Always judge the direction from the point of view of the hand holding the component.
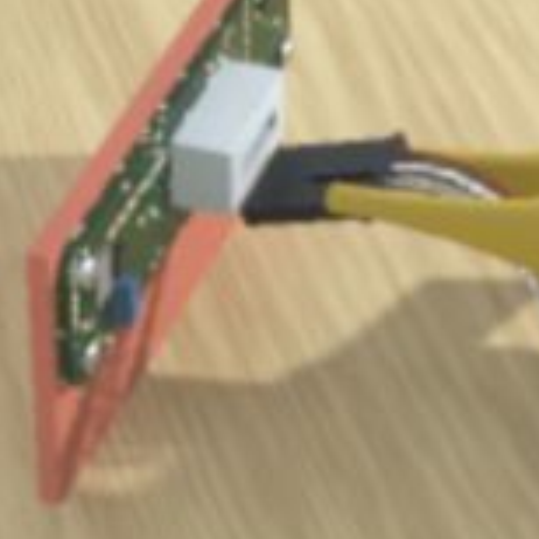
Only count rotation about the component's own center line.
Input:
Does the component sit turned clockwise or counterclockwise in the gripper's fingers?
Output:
counterclockwise
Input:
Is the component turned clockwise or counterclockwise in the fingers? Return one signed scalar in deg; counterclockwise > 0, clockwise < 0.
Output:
19
